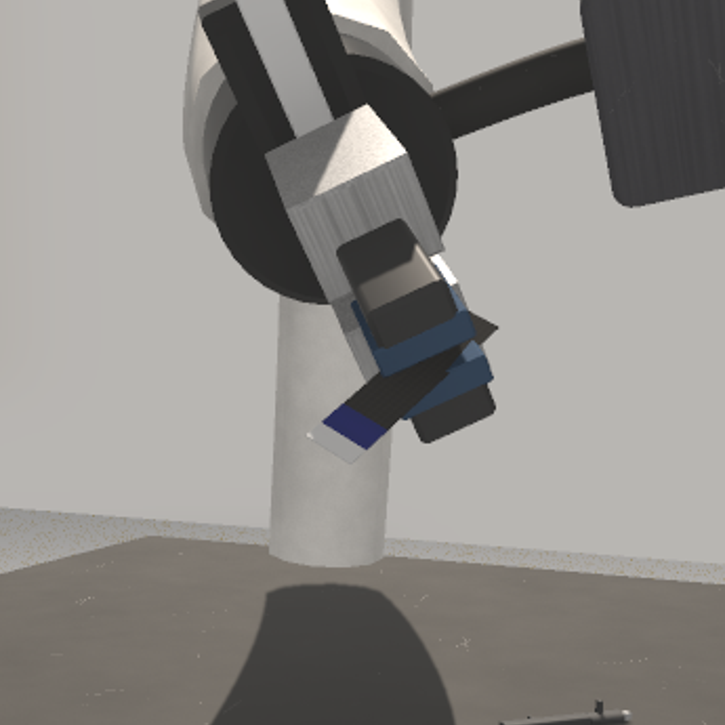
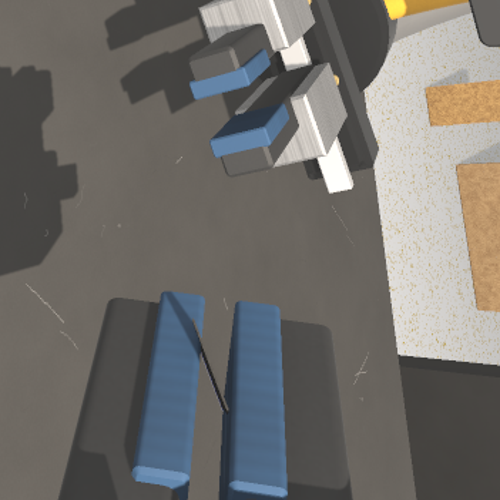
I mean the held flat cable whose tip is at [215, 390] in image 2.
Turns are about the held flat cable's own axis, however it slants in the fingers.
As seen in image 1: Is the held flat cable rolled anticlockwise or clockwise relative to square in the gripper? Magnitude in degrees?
29° clockwise
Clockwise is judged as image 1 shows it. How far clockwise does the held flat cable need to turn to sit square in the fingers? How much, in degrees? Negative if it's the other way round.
-29
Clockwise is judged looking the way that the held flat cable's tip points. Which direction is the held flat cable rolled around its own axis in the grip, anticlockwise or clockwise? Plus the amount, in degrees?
29° anticlockwise
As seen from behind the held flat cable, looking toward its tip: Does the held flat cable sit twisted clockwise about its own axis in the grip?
no
